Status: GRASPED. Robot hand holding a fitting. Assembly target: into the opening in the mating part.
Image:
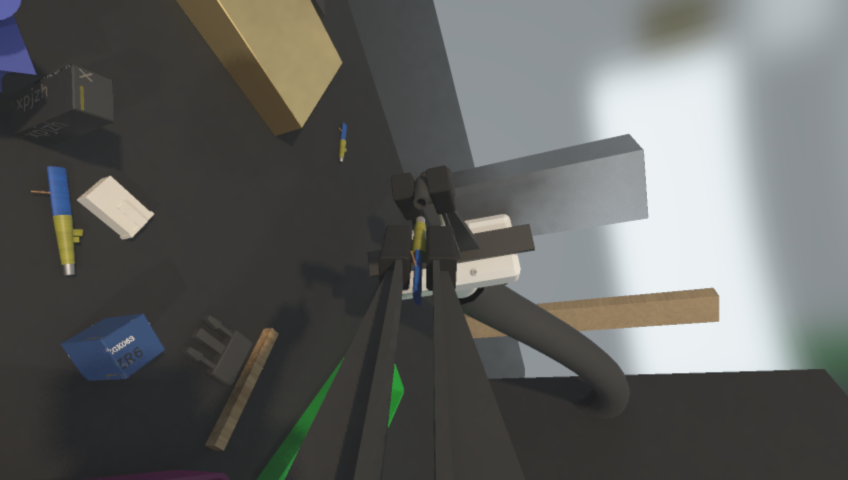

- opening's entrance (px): [421, 203]
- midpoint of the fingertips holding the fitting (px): [419, 240]
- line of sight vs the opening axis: 28 degrees
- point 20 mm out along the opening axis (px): [420, 224]
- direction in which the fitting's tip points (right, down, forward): [0.01, -0.55, 0.83]
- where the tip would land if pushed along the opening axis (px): [421, 207]
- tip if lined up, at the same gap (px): [420, 215]
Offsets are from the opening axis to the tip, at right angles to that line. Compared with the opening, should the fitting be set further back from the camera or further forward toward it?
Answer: Further forward
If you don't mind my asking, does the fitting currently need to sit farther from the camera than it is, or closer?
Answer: closer
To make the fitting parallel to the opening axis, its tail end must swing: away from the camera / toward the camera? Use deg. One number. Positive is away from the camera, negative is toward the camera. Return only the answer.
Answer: 0
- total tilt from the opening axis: 0 degrees
